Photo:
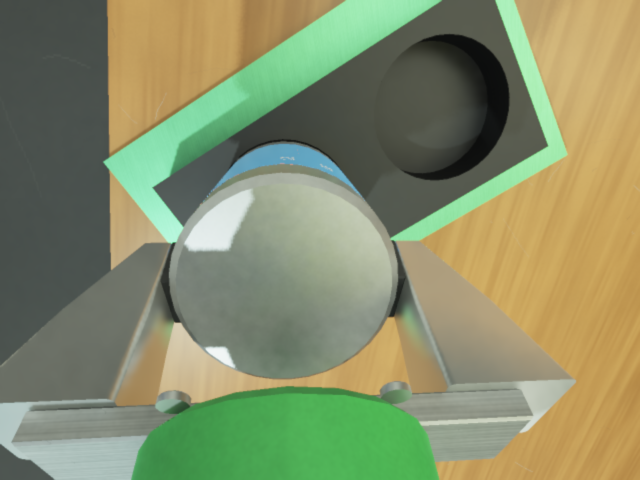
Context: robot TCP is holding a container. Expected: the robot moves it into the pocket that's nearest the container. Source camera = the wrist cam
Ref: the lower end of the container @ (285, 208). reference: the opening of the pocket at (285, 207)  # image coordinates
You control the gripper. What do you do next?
It's lined up and straight, so push it straight in.
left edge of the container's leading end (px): (224, 209)
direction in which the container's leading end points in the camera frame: [-0.08, -0.33, 0.94]
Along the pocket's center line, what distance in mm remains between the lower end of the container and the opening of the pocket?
Hard to tell from nearly end-on: roughly 0 to 11 mm. A look from the side would help.
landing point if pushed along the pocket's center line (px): (285, 207)
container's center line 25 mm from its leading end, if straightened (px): (286, 226)
